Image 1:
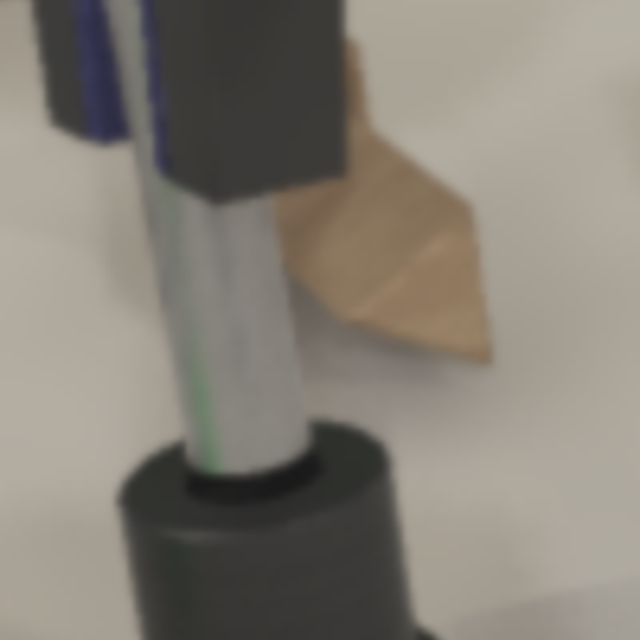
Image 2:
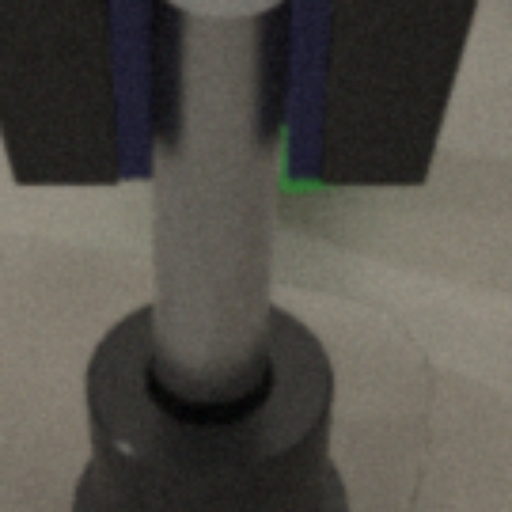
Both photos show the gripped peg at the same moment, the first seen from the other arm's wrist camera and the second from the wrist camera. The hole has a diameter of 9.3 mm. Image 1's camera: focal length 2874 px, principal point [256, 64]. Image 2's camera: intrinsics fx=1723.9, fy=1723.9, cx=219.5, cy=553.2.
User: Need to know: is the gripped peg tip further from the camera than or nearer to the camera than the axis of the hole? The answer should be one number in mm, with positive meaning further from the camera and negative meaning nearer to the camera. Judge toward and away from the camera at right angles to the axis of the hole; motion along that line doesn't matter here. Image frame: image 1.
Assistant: 0.0
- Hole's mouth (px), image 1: [253, 472]
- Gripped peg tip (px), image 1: [249, 448]
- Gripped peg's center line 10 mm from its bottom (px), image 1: [224, 307]
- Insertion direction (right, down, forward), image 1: [0.14, 0.95, 0.27]
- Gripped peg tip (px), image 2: [209, 360]
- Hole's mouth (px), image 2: [209, 376]
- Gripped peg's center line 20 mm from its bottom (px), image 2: [216, 148]
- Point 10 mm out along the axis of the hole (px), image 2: [208, 280]
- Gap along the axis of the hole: 1.8 mm
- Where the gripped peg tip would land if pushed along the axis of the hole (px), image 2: [209, 376]
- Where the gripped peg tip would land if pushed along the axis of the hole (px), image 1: [253, 472]
